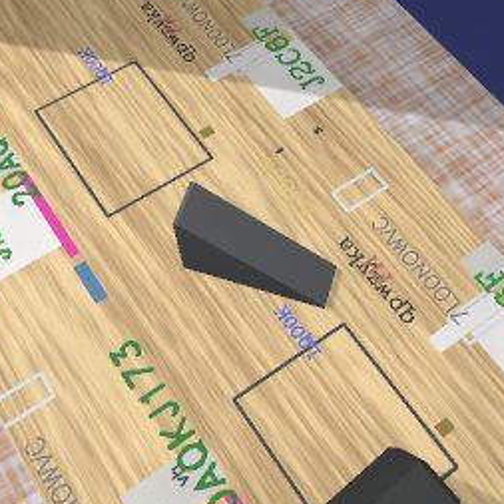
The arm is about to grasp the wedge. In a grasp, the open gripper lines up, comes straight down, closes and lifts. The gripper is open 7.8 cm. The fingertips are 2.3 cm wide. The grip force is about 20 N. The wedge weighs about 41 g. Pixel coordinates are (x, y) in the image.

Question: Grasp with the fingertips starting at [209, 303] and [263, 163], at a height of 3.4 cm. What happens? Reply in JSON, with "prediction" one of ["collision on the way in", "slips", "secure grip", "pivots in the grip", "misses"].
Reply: {"prediction": "secure grip"}
